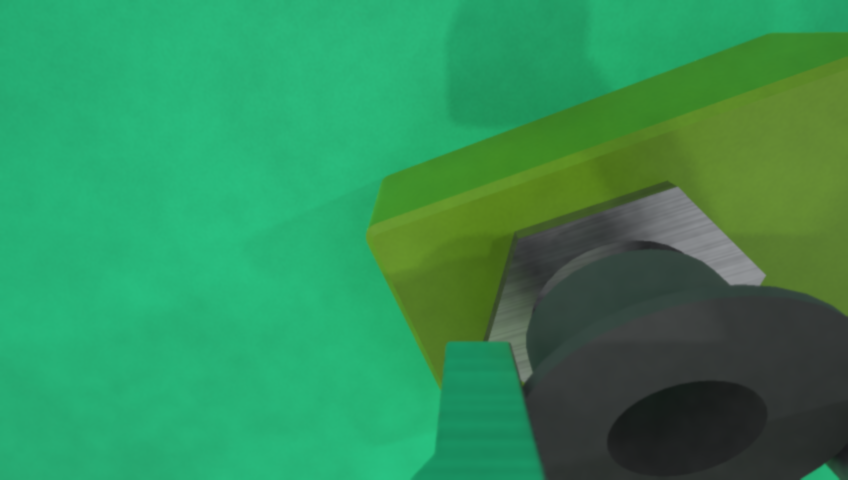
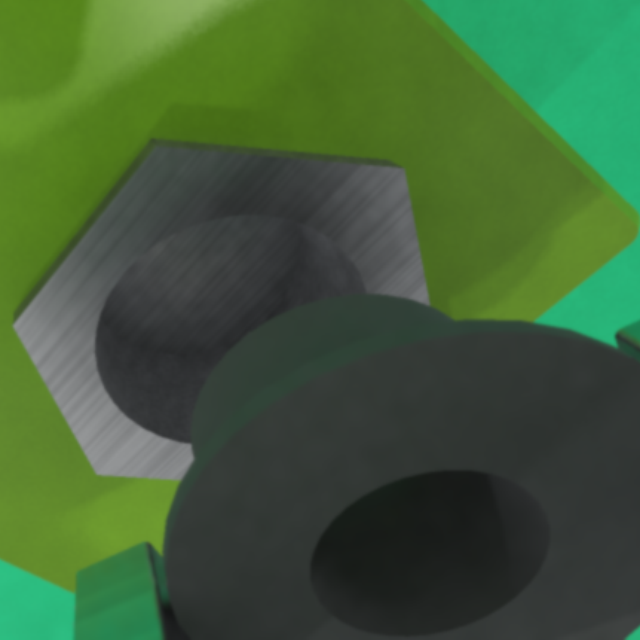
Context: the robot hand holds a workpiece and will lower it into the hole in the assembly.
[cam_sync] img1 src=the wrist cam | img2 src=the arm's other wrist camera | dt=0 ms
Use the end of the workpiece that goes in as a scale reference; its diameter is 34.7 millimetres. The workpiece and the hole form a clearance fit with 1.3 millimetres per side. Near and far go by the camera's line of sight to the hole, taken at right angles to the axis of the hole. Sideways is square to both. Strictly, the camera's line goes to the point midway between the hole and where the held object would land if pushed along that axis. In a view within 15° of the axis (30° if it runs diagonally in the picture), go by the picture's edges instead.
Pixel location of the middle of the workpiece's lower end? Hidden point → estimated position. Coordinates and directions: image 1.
(624,332)
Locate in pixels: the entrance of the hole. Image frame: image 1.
(617,317)
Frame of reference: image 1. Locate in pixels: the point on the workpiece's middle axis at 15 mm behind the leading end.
(668,405)
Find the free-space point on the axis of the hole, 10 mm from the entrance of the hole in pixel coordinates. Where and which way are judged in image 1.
(639,349)
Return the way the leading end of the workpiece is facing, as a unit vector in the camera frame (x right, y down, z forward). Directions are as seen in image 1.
[0.00, -0.50, 0.86]
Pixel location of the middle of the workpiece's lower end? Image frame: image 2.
(337,425)
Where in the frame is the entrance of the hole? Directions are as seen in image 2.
(229,342)
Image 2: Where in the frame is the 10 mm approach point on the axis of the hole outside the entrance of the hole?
(252,386)
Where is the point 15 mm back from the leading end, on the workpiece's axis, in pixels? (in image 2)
(402,522)
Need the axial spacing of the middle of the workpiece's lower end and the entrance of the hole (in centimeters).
1.40 cm
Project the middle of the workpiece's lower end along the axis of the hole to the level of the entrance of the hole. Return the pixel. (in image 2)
(293,358)
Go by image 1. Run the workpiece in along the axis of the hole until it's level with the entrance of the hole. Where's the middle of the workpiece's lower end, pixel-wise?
(594,288)
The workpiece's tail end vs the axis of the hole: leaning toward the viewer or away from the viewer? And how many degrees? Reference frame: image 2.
toward, 4°
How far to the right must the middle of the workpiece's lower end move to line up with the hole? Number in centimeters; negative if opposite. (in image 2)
-0.63
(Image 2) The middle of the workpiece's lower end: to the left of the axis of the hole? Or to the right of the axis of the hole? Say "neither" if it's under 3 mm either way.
right
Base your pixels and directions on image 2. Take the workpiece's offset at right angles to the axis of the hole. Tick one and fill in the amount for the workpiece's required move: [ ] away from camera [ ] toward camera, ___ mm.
Toward camera, 7.3 mm
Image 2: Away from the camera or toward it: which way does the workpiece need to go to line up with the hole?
toward
